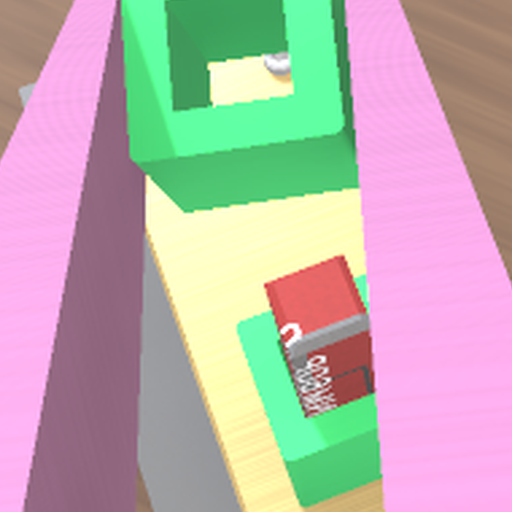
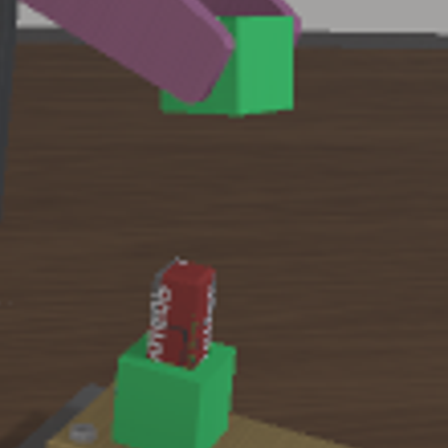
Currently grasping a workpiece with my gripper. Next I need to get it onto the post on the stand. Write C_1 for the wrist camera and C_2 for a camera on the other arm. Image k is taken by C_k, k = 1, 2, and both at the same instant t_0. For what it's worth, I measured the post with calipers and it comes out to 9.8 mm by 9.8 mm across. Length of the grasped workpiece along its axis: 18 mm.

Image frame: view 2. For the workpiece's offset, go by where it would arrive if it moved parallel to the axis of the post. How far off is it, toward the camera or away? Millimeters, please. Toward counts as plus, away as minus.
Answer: +2 mm

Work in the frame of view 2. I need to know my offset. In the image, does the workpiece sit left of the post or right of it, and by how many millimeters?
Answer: Right of it, 5 mm

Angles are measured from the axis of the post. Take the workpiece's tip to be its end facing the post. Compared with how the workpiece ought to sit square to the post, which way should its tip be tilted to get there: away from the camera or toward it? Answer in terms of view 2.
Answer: Away from the camera

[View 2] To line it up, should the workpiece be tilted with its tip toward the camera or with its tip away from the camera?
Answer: Tilt it 11° with its tip away from the camera.

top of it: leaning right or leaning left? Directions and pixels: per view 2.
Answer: left

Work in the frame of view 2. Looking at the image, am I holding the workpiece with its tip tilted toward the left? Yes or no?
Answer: No

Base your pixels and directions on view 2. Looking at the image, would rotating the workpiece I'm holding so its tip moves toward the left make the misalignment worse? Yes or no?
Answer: No
